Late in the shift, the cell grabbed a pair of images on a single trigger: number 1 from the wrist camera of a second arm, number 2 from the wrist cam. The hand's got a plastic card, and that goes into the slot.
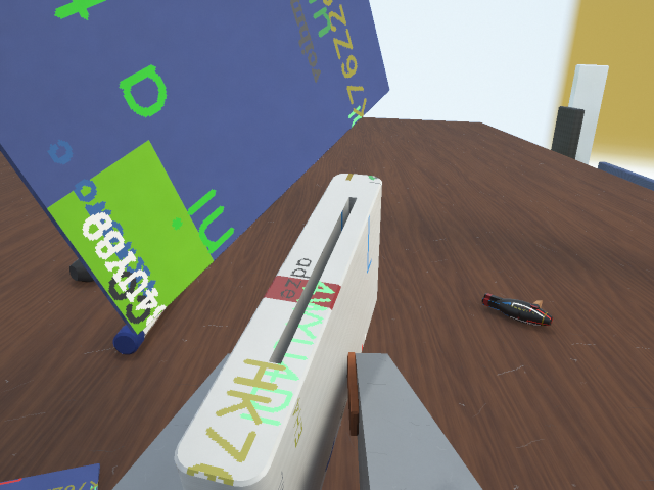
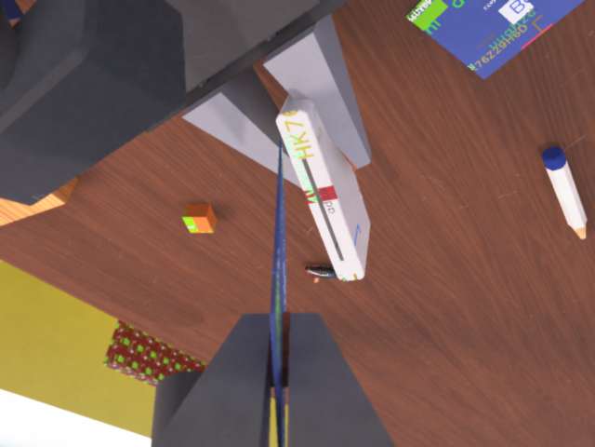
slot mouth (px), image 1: [322, 261]
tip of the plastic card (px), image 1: [293, 182]
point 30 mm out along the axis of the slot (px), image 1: [317, 113]
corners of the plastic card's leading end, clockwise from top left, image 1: [143, 323], [381, 95], [386, 94], [149, 325]
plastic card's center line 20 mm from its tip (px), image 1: [231, 21]
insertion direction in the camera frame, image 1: [0.02, 0.83, 0.55]
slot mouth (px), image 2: [324, 213]
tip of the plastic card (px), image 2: [283, 213]
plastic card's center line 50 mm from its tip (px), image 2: [281, 304]
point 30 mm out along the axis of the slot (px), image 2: [312, 262]
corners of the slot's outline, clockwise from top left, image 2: [301, 159], [306, 158], [344, 260], [340, 260]
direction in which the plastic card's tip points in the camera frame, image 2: [-0.02, -0.49, 0.87]
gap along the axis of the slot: 0.0290 m
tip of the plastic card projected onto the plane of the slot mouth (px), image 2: [299, 169]
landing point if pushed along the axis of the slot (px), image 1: [303, 347]
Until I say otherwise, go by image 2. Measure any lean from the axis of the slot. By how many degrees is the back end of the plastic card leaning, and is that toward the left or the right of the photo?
9.4°, toward the right.
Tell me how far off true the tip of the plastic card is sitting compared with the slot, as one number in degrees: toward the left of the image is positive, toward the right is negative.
9.4°
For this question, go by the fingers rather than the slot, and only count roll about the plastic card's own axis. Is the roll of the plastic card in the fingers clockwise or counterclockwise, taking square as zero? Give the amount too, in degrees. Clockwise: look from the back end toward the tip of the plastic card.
0.0°
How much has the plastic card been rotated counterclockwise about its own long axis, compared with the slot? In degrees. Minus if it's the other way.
-17.9
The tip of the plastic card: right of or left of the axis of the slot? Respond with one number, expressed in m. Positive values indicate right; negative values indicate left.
-0.0152
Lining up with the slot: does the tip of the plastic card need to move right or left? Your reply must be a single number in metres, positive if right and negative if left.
+0.0152
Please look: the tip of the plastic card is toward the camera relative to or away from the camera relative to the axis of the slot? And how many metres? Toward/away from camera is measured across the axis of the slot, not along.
toward, 0.0181 m
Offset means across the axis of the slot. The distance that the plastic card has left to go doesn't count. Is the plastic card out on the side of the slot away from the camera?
No
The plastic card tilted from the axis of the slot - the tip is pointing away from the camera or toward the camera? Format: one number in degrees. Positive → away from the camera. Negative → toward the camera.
+12.6
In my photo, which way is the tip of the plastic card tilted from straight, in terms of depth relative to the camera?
Away from the camera
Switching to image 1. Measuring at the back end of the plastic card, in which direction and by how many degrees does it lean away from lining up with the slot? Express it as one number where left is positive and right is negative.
+15.7°
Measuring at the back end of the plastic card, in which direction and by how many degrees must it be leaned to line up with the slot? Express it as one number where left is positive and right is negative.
-15.7°
